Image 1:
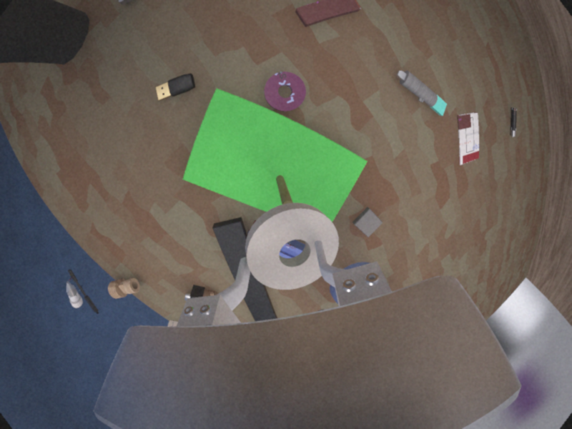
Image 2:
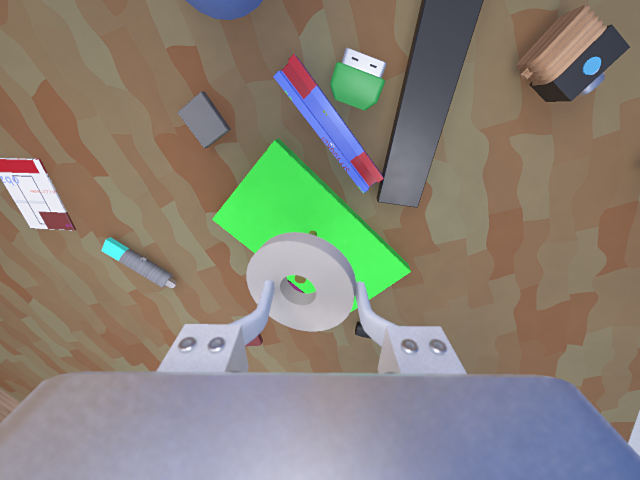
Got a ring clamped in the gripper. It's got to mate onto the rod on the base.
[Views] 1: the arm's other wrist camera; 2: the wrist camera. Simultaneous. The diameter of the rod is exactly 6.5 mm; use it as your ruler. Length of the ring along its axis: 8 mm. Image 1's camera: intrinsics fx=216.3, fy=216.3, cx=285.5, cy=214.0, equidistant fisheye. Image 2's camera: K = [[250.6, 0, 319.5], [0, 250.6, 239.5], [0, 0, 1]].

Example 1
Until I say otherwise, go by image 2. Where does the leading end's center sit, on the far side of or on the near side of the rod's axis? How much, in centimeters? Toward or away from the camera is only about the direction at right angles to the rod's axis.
near side, 1.5 cm

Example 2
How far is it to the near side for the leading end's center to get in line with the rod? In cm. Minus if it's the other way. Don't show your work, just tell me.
-1.5

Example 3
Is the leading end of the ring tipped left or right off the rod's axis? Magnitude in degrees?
right, 7.7 degrees

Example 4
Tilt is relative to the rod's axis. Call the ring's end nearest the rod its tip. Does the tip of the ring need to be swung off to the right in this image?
No.
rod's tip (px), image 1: [288, 206]
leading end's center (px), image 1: [290, 245]
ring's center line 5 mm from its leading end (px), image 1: [293, 250]
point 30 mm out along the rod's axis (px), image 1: [296, 232]
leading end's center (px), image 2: [303, 279]
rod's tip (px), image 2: [300, 278]
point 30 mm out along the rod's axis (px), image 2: [288, 319]
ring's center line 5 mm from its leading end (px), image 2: [300, 285]
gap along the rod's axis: 1.8 cm
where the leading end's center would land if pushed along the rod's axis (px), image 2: [309, 258]
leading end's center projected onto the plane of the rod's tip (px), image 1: [286, 228]
